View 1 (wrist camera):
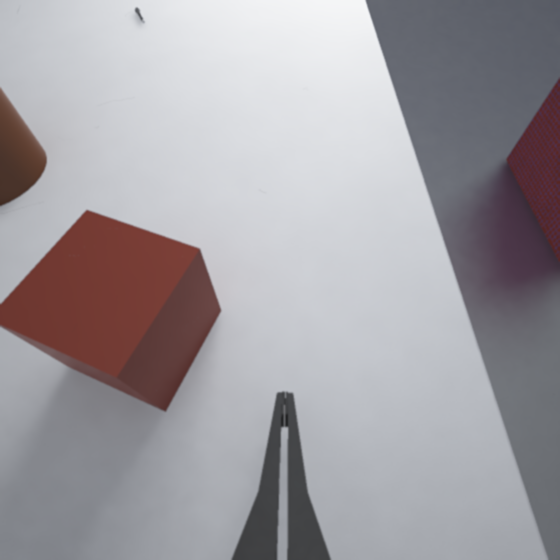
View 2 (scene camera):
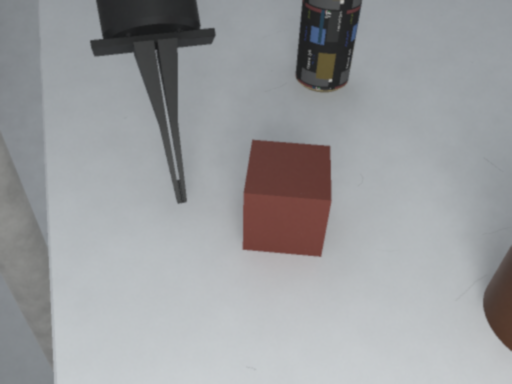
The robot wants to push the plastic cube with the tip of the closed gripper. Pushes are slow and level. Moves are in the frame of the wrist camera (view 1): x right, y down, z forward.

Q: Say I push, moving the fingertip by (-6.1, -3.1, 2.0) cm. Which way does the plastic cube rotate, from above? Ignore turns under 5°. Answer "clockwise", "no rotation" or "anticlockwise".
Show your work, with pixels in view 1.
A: The push goes from (285, 397) to (155, 318).
In view 1, it goes mostly left.
The center of mass is at (127, 313). Projected to the push's height, it's at (141, 329).
The push's line passes above the center of mass.
Pushing left, above the center of mass, turns it counterclockwise.
Answer: anticlockwise

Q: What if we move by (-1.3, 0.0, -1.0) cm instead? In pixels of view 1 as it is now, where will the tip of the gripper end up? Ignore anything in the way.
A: (251, 406)

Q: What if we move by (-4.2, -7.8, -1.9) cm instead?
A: (170, 201)

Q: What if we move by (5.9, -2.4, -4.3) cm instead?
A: (485, 363)

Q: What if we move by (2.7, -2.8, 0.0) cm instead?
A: (349, 329)
